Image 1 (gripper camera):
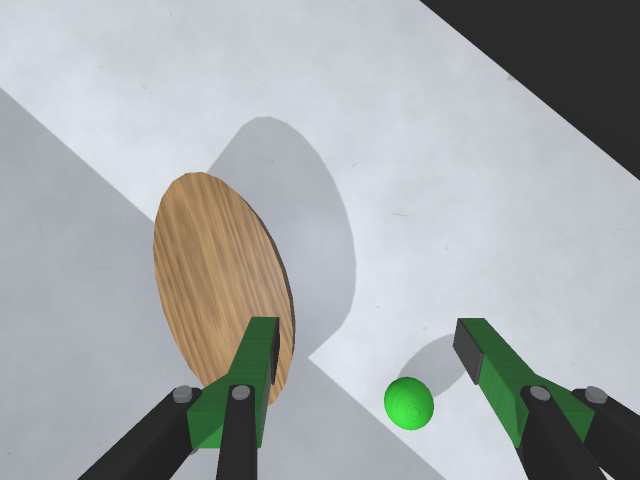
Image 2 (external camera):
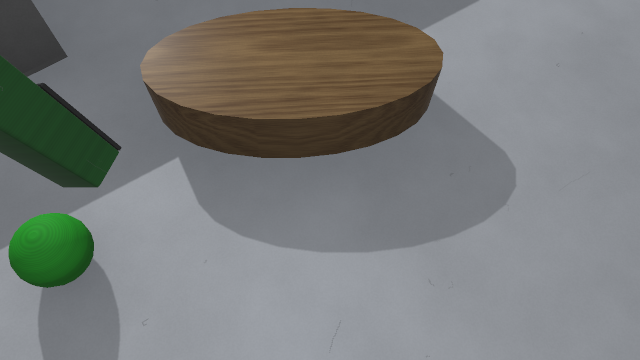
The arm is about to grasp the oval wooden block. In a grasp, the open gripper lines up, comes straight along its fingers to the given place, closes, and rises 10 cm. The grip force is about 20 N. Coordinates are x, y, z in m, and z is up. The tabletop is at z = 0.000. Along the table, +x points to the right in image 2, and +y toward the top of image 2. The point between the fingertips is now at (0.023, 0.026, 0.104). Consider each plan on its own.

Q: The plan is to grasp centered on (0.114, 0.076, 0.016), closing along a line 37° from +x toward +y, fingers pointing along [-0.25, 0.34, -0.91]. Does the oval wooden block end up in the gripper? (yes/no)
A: no

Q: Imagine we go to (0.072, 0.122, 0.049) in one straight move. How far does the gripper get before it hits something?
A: All the way
